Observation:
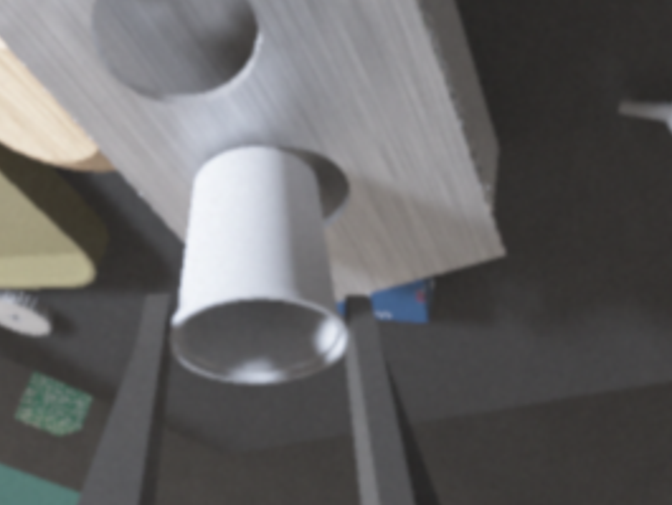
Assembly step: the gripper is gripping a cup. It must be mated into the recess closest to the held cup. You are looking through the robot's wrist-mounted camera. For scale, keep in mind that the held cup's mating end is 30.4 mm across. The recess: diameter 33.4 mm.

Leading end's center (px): (256, 191)
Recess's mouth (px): (284, 197)
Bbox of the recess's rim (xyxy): [218, 147, 350, 239]
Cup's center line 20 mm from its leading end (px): (257, 256)
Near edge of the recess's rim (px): (284, 147)
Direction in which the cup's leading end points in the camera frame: [-0.01, -0.84, 0.54]
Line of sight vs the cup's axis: 49 deg
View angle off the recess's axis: 46 deg
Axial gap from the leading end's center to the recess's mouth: 1.0 mm
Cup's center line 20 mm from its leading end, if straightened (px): (256, 253)
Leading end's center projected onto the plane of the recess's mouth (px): (256, 188)
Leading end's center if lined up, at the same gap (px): (284, 199)
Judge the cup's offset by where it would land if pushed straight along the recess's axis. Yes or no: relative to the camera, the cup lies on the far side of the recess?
No
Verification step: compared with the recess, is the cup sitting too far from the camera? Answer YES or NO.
NO
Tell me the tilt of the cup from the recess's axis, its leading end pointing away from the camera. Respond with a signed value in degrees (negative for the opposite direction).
-3
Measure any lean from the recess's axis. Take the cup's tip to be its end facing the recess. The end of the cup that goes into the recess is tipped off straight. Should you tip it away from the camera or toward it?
away
